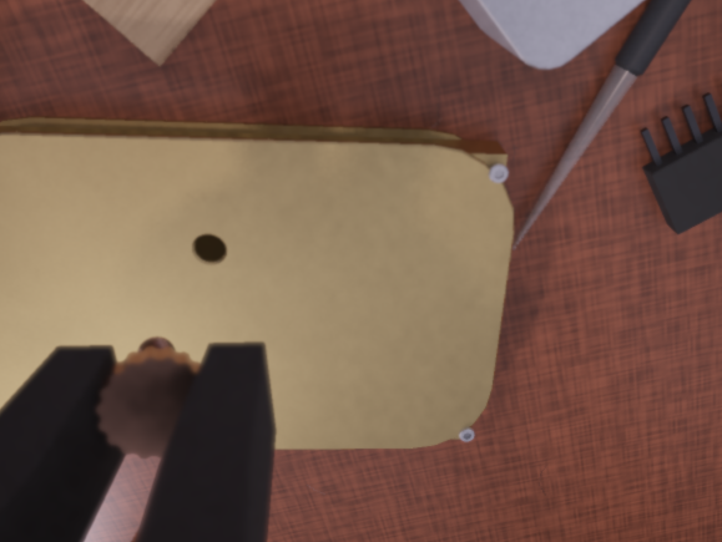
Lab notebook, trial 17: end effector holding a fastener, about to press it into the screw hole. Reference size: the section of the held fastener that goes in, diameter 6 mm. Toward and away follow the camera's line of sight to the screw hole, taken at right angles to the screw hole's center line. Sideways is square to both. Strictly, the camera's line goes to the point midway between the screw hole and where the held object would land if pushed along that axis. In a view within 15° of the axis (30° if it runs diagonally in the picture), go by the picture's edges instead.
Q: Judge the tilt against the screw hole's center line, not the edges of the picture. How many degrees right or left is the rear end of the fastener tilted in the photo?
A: 8° right.
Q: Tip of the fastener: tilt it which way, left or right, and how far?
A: 8° to the right
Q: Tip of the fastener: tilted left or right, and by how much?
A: Left by 8°
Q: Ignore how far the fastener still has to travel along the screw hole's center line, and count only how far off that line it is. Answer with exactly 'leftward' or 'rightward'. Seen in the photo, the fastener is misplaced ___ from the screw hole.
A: leftward
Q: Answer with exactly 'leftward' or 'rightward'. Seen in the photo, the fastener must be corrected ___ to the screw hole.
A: rightward
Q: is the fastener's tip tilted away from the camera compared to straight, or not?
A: yes
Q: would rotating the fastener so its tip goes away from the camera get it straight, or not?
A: no
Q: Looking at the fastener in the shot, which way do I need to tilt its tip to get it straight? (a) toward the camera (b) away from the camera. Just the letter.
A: a
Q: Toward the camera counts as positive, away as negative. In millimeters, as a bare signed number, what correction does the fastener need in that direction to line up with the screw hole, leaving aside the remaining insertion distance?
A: -0.9
